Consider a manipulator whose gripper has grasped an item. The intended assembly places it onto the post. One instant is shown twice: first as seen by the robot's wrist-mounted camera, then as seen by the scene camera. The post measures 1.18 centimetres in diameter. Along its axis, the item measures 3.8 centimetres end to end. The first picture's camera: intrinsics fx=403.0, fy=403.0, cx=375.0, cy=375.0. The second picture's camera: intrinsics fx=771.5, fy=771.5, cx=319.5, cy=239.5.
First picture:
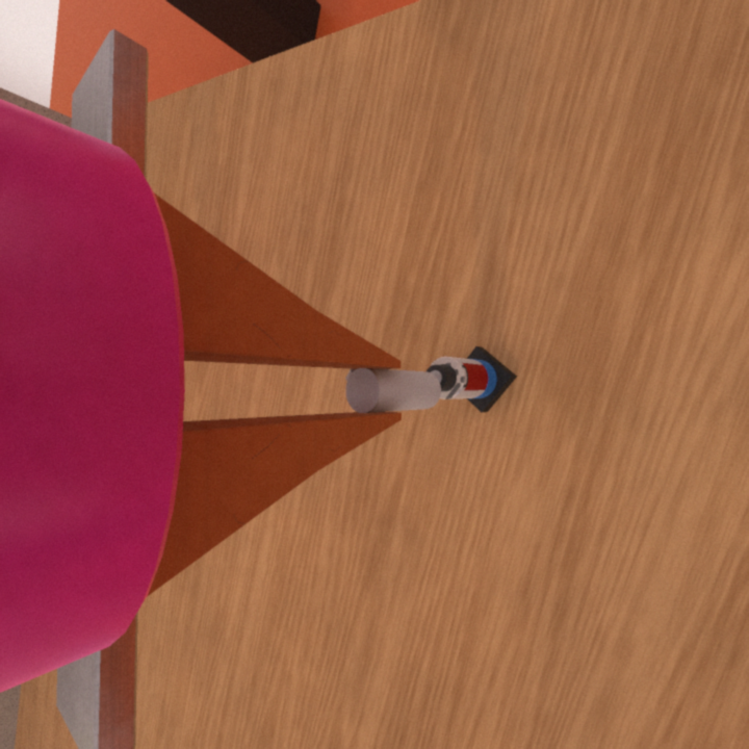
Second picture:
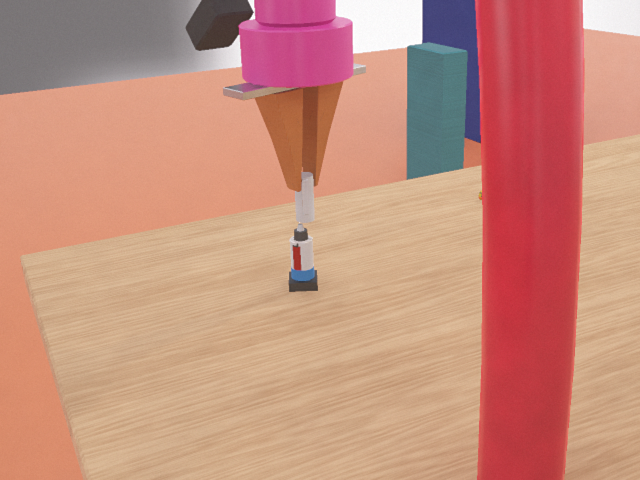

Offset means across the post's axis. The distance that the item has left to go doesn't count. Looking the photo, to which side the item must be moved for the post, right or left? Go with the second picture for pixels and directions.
Left
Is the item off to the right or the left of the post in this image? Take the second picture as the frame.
The right
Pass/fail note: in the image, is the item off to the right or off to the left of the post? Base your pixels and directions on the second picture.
Off to the right
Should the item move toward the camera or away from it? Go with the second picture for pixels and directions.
toward
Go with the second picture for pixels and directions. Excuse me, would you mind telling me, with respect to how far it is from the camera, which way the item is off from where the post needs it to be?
Too far from the camera
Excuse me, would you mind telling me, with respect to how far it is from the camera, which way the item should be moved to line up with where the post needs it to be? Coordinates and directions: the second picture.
Nearer the camera
